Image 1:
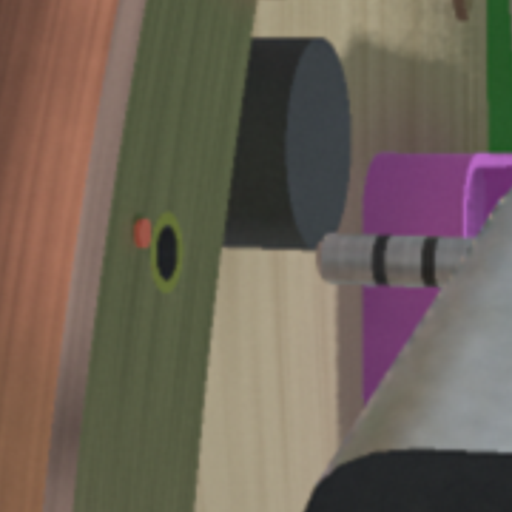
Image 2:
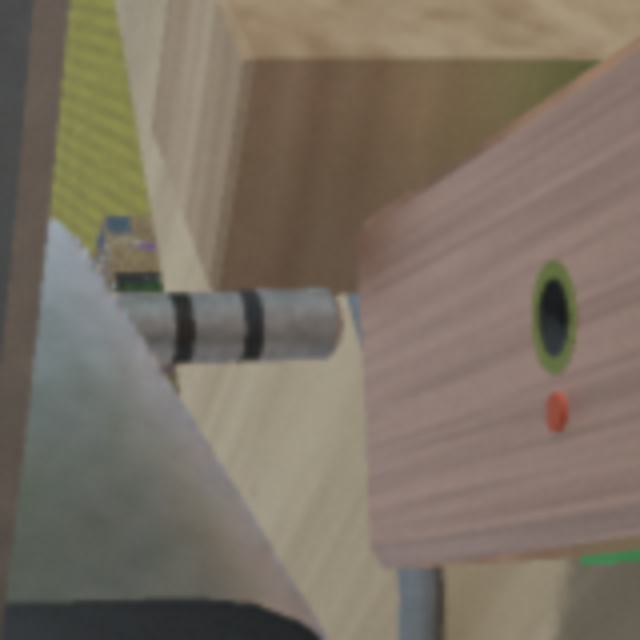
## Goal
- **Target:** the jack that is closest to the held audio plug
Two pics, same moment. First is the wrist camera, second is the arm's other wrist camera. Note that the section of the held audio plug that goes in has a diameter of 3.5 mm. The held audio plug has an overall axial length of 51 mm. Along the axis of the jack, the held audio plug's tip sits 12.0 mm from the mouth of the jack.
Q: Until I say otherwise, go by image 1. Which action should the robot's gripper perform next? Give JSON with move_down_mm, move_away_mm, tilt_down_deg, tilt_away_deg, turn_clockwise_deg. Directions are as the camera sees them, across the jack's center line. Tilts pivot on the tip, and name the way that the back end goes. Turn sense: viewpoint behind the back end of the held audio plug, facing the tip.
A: {"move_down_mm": 0.0, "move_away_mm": 0.0, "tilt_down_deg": 0, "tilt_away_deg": 1, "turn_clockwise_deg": 0}
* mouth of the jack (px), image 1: (166, 252)
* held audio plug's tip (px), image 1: (321, 258)
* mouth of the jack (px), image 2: (554, 317)
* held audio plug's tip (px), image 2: (335, 323)
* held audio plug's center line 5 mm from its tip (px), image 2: (239, 326)
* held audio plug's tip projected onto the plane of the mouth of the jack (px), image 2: (553, 317)
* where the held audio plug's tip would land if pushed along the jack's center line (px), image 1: (166, 252)
